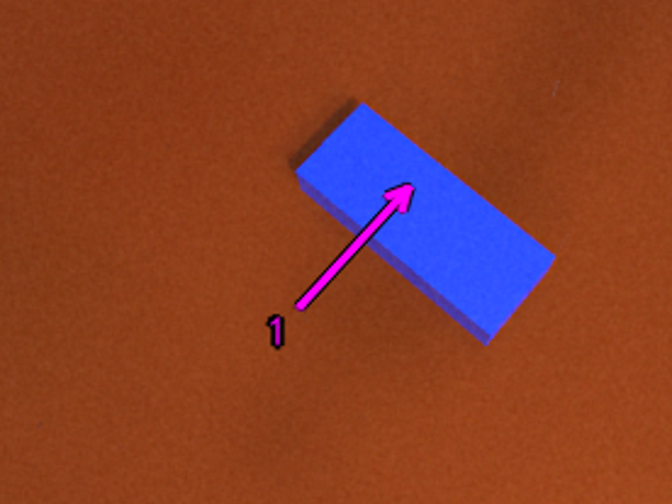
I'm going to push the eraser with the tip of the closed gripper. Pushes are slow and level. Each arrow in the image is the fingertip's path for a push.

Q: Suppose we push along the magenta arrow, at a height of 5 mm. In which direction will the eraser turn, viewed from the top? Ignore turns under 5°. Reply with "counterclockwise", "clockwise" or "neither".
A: clockwise
